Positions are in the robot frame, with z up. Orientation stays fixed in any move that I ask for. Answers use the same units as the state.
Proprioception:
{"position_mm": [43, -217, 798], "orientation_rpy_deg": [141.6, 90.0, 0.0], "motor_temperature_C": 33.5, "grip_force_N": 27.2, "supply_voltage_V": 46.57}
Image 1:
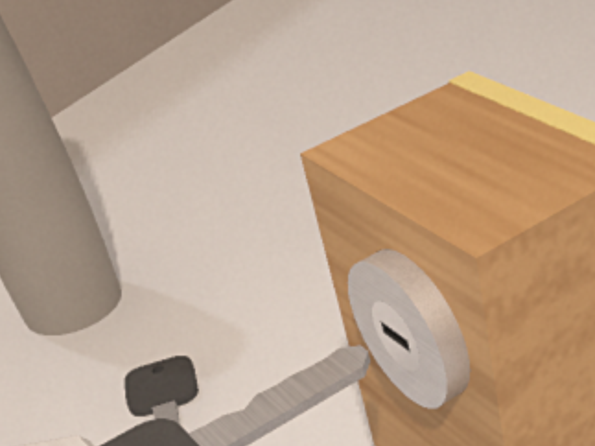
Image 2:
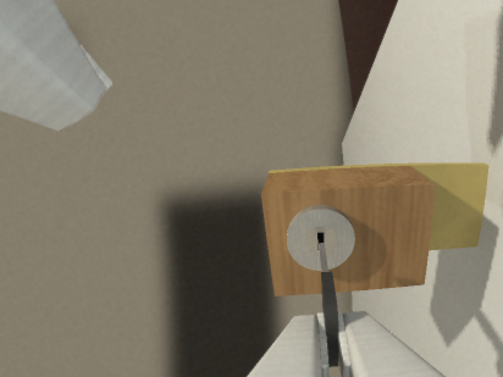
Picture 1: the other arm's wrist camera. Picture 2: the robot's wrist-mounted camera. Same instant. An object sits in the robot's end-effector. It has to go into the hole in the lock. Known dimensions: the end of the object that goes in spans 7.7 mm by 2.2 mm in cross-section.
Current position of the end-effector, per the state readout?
[43, -217, 798]
